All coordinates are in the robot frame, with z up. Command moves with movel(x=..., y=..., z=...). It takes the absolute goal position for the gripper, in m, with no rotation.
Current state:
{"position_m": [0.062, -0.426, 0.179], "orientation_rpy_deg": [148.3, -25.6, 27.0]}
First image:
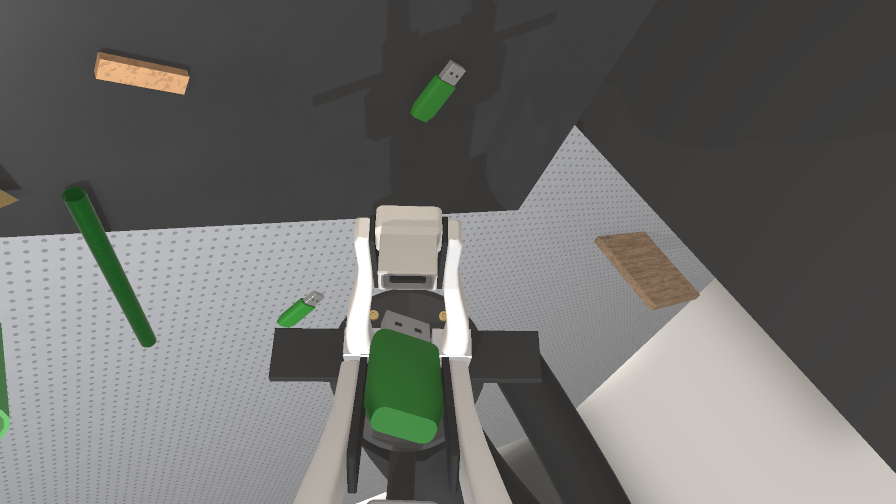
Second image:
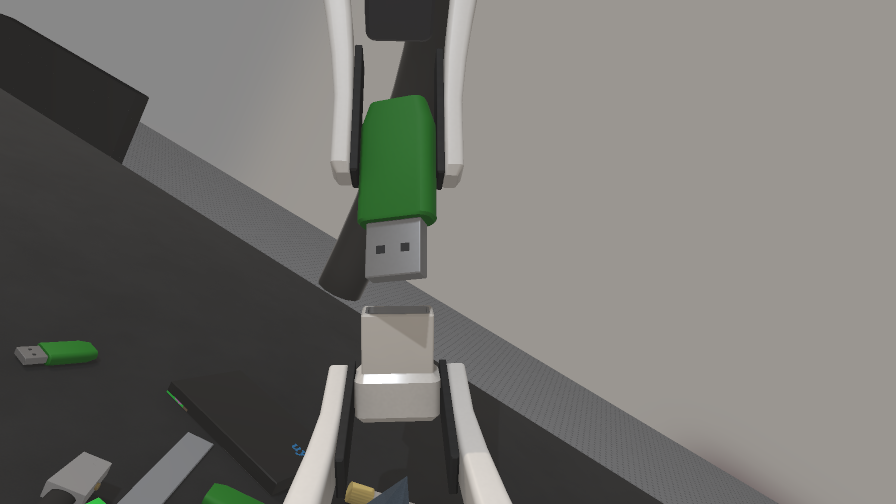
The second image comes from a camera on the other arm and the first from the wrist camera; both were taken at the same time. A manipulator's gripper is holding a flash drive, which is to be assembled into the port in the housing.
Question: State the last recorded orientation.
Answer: [148.3, -25.6, 27.0]
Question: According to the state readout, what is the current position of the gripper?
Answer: [0.062, -0.426, 0.179]
